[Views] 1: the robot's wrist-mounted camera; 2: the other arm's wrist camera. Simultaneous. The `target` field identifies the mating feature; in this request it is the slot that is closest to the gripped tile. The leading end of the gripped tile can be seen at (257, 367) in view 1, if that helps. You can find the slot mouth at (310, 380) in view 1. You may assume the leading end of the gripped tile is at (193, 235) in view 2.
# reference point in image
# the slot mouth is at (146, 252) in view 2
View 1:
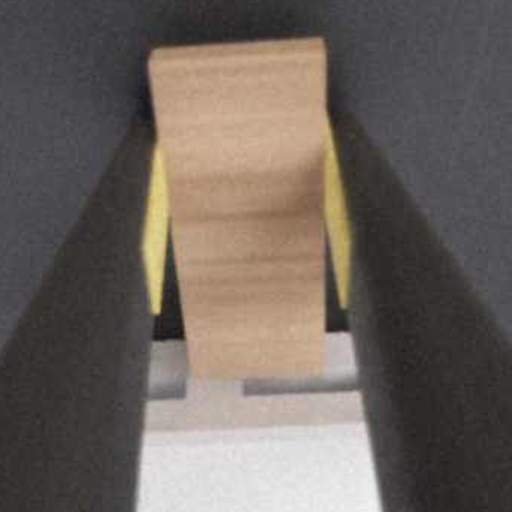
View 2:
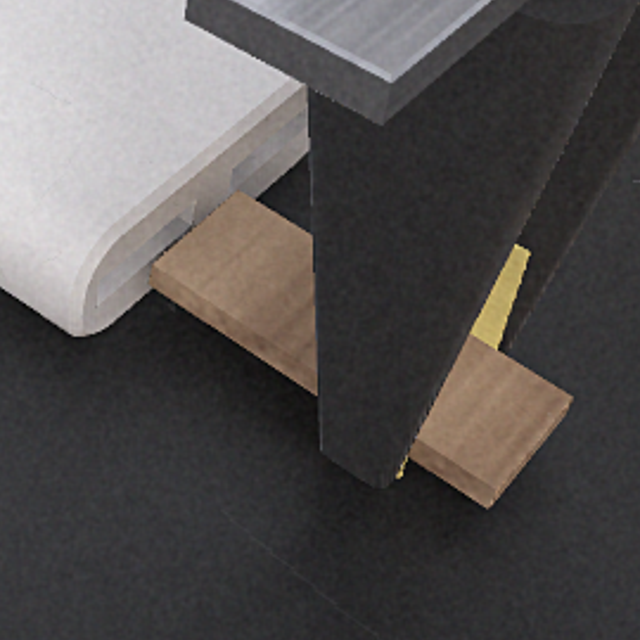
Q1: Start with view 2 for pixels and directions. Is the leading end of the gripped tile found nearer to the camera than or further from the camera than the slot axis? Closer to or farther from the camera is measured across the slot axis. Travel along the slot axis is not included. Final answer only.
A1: further
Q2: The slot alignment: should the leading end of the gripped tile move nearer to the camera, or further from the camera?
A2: nearer
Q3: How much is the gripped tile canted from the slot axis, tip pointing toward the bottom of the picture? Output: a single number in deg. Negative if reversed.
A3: -1
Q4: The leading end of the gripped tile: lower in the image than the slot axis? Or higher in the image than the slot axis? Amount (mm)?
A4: 6 mm higher
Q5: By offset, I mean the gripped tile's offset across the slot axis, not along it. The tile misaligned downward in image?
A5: No
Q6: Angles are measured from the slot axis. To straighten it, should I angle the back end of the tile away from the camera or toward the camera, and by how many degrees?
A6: Toward the camera, 2 degrees
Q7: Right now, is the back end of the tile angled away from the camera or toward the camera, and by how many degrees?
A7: Away from the camera, 2 degrees
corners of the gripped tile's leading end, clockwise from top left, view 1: (193, 360), (321, 355), (324, 375), (192, 380)
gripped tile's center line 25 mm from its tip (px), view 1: (250, 261)
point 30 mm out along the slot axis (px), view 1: (312, 256)
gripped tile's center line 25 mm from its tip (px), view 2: (322, 318)
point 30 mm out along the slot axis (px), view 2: (303, 351)
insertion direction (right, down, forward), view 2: [-0.75, -0.49, 0.44]
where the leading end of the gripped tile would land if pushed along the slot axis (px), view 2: (181, 228)
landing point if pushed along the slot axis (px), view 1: (257, 376)
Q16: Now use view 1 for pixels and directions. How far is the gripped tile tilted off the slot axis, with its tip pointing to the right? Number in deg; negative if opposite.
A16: 1
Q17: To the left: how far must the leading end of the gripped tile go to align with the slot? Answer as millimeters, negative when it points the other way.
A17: -9
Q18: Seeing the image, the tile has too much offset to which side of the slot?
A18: The left
